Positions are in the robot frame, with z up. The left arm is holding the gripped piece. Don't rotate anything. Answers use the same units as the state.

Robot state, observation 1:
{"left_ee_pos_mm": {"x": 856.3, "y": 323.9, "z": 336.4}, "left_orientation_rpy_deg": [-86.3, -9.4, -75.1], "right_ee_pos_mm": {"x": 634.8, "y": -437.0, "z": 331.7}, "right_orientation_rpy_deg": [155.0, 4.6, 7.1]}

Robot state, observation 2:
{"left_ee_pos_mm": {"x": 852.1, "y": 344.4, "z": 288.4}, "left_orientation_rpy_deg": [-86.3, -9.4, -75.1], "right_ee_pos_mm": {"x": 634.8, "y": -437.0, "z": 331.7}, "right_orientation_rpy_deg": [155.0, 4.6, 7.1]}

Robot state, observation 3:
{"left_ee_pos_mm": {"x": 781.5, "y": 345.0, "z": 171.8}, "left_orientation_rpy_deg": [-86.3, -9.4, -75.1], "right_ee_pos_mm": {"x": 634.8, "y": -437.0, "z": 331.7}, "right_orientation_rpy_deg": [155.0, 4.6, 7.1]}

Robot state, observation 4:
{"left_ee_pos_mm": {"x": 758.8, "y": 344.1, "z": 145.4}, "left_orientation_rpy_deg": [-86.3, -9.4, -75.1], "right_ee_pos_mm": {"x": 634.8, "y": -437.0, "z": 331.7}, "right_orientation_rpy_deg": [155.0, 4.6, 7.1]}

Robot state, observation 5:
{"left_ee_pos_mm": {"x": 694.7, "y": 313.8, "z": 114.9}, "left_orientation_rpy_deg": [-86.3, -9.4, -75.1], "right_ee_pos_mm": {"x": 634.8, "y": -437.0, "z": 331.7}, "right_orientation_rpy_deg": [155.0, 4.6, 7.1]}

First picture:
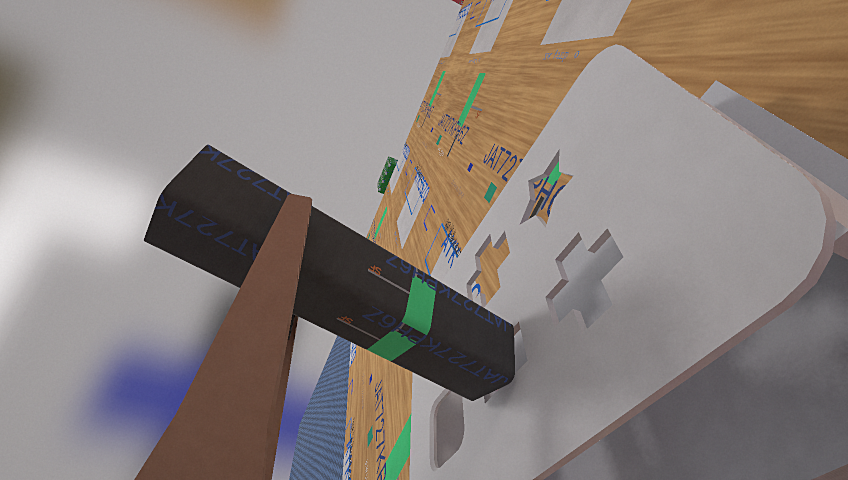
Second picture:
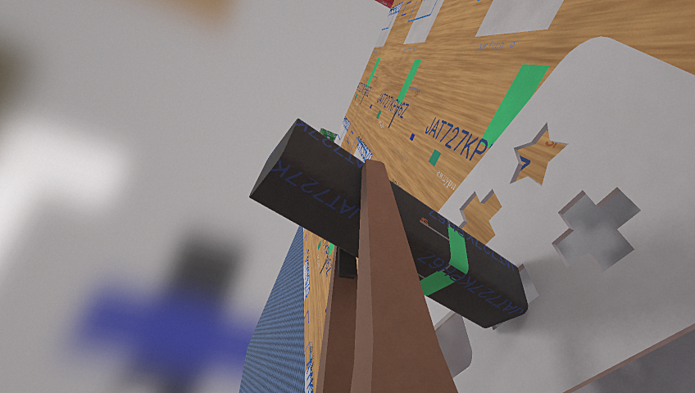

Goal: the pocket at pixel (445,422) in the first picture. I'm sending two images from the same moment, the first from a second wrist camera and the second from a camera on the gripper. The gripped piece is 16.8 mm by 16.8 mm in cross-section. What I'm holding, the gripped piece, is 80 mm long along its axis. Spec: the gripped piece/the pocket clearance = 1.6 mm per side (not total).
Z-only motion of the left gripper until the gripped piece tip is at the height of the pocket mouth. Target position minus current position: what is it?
{"x": 0.0, "y": 0.0, "z": -2.3}
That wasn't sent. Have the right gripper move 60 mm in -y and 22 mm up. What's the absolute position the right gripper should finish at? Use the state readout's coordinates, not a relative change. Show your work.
Now at {"x": 634.8, "y": -437.0, "z": 331.7}
Move by {"x": 0.0, "y": -60.0, "z": 22.0}
x: 634.8 + 0.0 = 634.8
y: -437.0 - 60.0 = -497.0
z: 331.7 + 22.0 = 353.7
Answer: {"x": 634.8, "y": -497.0, "z": 353.7}
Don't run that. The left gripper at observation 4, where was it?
{"x": 758.8, "y": 344.1, "z": 145.4}
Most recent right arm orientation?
[155.0, 4.6, 7.1]
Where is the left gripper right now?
{"x": 694.7, "y": 313.8, "z": 114.9}
